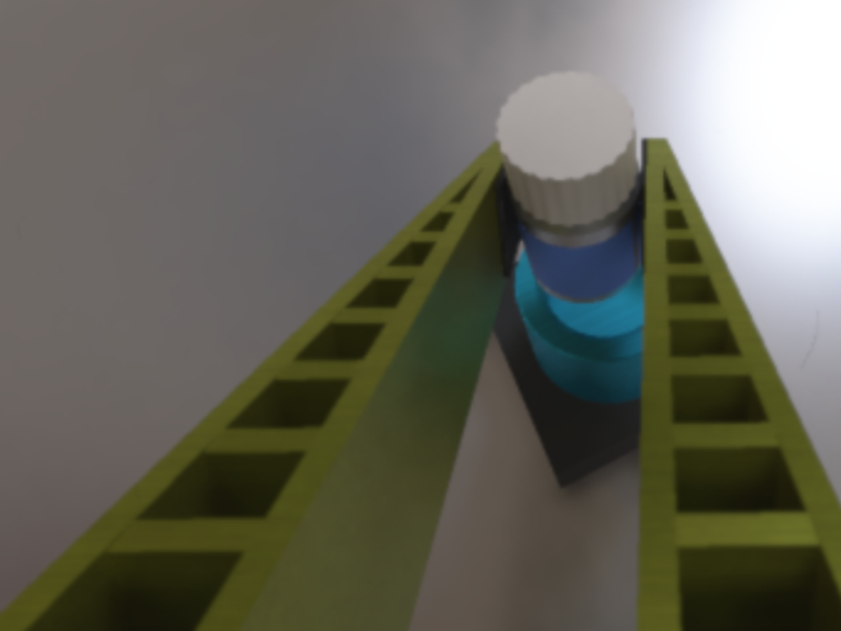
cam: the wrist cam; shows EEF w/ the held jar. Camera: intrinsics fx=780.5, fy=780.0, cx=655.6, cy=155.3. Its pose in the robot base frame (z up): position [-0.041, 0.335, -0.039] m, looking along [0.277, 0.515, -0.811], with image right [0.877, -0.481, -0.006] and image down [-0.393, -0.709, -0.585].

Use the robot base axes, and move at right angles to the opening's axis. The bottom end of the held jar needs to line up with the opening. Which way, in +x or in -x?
+x
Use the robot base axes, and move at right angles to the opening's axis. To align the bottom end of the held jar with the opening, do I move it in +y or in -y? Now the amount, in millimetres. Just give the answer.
0.8 mm -y
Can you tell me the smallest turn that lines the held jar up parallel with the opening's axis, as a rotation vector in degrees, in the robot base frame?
[0, 0, 0]
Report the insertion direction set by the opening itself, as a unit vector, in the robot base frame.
[0.00, 0.00, -1.00]
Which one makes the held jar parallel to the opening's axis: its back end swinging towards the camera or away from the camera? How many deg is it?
0.0 degrees
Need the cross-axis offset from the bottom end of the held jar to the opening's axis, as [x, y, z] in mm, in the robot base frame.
[2.8, -0.8, 0.0]
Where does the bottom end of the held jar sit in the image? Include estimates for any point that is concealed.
(587, 256)
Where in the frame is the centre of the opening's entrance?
(605, 274)
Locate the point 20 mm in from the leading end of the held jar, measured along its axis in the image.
(577, 196)
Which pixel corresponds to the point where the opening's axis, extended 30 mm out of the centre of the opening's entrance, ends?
(595, 187)
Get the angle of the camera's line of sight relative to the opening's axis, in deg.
27.5
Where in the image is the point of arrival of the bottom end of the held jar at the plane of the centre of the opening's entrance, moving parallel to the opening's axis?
(590, 277)
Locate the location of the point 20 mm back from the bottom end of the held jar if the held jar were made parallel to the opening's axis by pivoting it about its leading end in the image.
(577, 196)
